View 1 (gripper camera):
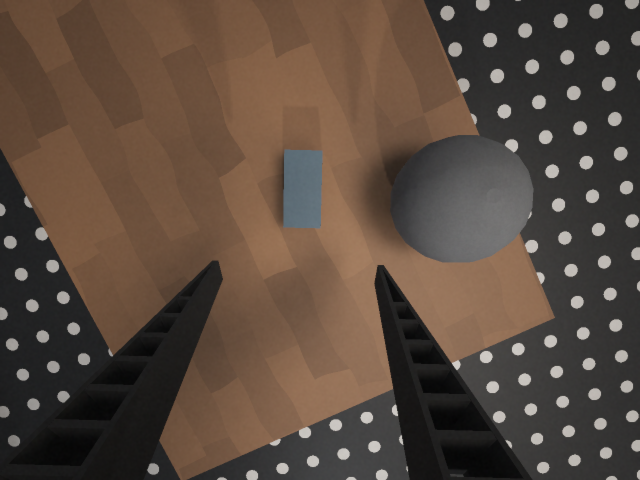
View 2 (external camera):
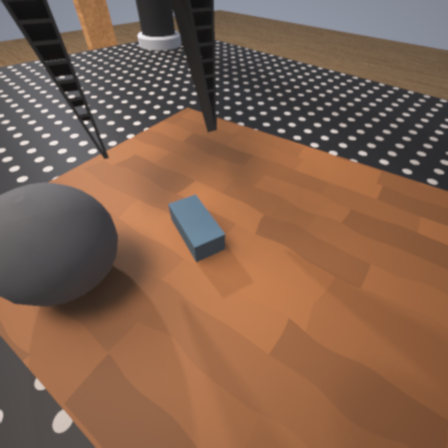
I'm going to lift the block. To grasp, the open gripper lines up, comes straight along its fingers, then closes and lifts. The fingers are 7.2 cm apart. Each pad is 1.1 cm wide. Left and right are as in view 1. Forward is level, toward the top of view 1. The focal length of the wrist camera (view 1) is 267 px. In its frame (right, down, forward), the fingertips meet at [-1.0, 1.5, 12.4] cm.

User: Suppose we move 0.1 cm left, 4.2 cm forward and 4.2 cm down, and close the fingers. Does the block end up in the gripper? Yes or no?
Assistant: Yes

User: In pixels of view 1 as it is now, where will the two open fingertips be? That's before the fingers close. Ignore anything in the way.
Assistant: [243, 189] and [361, 192]

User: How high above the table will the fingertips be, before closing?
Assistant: 0.9 cm
